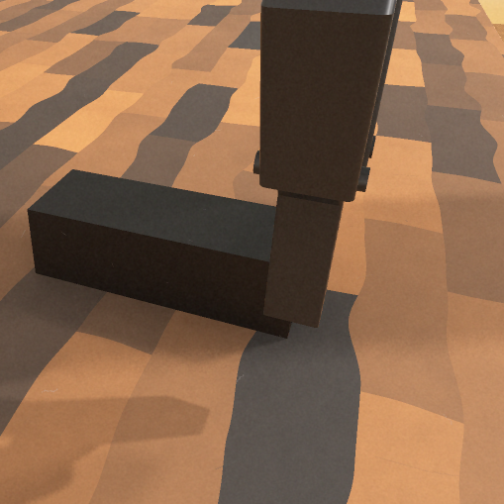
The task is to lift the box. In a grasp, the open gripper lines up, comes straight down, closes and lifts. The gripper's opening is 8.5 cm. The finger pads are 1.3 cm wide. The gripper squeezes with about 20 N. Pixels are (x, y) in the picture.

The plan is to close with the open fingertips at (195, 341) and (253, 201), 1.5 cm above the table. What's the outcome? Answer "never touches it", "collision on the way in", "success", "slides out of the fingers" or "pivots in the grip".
success
